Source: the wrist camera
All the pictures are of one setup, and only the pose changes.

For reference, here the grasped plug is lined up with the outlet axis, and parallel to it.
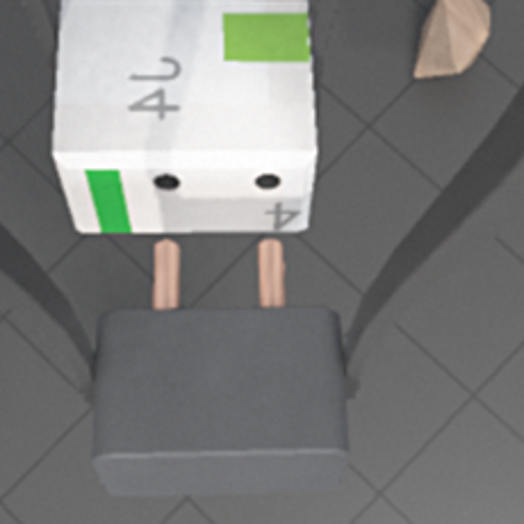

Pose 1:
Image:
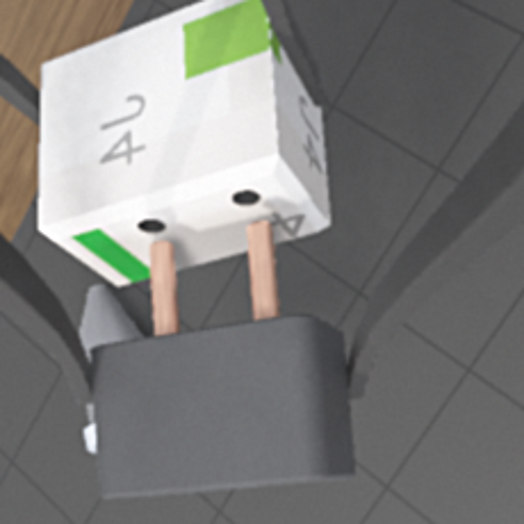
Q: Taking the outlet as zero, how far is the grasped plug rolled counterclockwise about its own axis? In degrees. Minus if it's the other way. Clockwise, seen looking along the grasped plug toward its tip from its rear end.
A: -2

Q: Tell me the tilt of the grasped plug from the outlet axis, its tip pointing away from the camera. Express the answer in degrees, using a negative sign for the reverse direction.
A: -13

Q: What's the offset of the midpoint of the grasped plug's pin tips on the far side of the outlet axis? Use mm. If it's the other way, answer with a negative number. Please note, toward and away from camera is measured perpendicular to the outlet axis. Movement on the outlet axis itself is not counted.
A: -0.5

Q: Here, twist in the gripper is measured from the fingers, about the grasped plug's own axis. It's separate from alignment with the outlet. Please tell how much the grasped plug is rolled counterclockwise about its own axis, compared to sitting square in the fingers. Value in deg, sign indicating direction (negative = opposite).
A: 23

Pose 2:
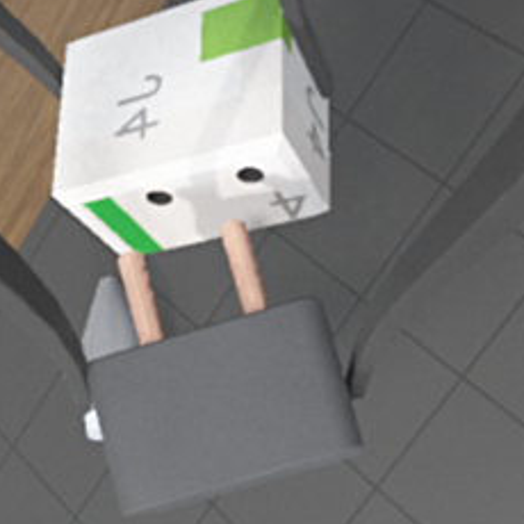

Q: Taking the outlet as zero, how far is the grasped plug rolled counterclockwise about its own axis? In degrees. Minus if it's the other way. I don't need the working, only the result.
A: -16

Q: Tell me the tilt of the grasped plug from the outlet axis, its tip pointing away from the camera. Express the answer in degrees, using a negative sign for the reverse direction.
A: -11

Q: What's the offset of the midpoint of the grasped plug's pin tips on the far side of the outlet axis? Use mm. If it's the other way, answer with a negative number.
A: -5.1

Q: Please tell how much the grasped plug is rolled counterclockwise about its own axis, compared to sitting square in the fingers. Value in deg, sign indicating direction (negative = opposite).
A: 8

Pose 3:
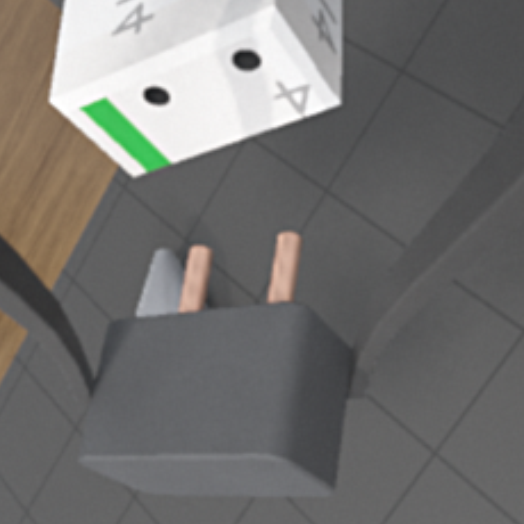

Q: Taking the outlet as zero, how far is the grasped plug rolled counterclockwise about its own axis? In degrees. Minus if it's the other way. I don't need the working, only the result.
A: -1

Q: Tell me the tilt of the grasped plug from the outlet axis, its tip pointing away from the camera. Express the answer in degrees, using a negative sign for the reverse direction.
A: -4

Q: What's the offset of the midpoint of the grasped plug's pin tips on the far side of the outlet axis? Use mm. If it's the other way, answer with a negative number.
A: 13.9

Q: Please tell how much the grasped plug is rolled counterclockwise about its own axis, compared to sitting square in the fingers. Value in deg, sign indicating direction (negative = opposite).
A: 31

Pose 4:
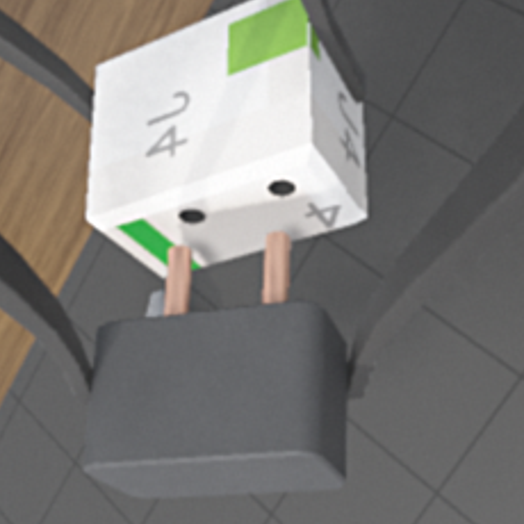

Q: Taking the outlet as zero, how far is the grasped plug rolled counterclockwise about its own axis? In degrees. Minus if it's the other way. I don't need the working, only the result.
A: -10

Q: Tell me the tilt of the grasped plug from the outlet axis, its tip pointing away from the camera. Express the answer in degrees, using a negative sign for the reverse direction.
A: -2

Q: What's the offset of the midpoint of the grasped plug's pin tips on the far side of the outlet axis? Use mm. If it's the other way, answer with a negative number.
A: 1.7

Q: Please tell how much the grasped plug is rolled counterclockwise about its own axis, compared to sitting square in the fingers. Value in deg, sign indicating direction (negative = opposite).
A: 21

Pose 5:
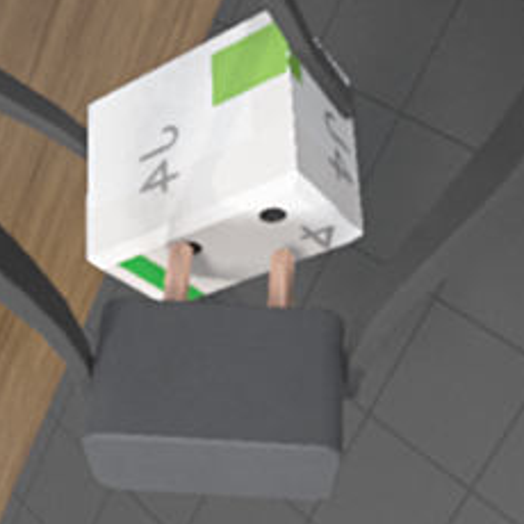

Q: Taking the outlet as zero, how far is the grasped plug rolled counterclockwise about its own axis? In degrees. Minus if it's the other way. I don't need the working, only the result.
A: -34

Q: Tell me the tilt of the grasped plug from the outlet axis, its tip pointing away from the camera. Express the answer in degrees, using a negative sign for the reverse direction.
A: 6

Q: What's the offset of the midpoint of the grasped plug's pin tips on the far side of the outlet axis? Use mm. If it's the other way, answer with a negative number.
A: 2.3

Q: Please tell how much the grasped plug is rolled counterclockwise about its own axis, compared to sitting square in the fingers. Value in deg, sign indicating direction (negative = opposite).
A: 0

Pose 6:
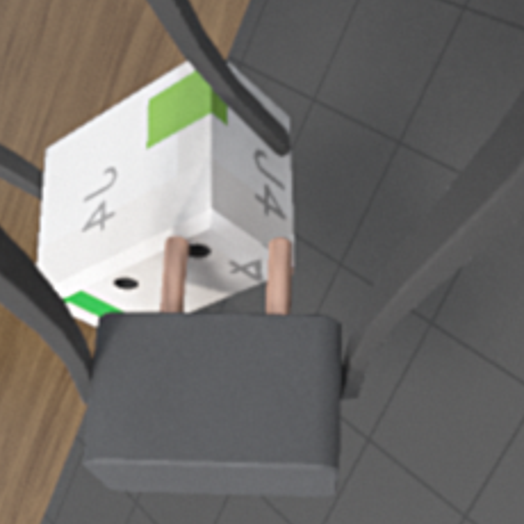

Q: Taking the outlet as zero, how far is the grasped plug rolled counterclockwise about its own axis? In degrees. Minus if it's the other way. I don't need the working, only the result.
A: -35

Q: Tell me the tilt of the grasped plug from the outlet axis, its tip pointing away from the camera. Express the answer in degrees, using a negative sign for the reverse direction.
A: -5

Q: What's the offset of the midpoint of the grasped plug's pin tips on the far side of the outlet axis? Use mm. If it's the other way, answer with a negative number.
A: -11.6

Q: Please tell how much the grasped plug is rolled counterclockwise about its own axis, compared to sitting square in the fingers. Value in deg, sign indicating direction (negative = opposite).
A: 4

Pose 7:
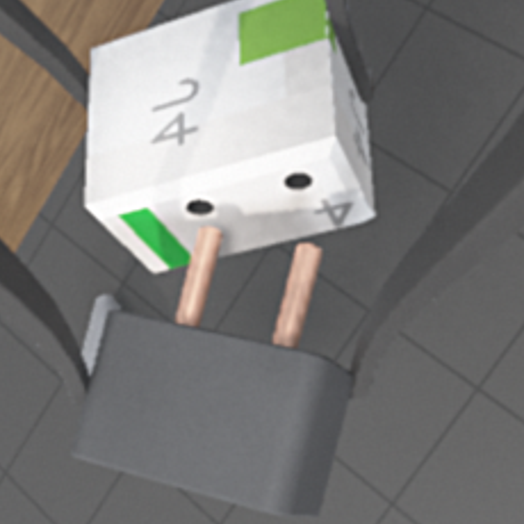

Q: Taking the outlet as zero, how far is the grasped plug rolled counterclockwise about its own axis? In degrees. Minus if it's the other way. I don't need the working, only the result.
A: -3

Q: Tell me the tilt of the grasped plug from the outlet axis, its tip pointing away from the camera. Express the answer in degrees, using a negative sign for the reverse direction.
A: -20

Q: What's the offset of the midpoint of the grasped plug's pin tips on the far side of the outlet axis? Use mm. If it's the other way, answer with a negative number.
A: -0.8

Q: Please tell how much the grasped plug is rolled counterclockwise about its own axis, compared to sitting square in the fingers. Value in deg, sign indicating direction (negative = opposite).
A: 23
